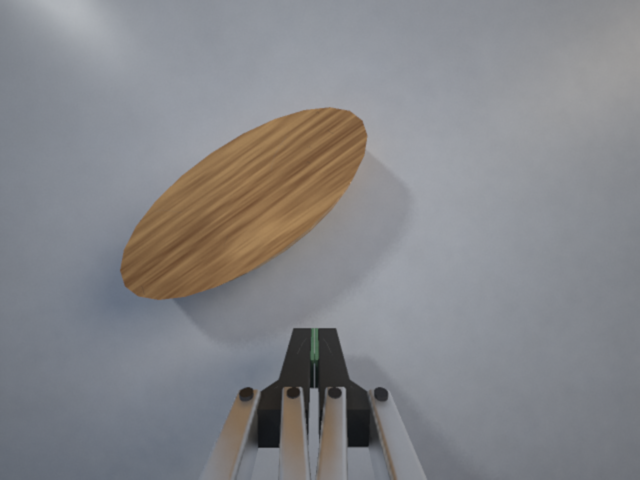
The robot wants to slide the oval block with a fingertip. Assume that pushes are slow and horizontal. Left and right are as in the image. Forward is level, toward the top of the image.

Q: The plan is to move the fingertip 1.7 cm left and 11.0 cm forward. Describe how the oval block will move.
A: It slides, and turns counterclockwise by about 45° (seen from above).

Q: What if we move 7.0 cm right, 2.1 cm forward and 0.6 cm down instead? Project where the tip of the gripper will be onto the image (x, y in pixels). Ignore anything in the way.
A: (441, 296)

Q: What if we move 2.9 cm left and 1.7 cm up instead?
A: (249, 354)
